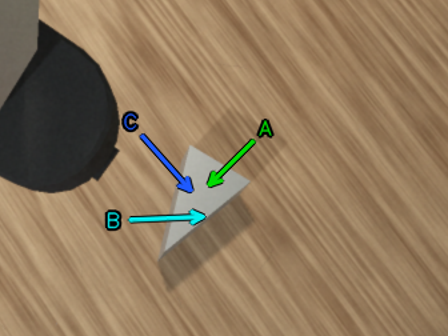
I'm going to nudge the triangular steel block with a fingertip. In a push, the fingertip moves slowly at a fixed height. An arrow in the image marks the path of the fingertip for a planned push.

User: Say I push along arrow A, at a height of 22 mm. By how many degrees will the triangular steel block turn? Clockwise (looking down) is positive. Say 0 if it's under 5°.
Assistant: 0
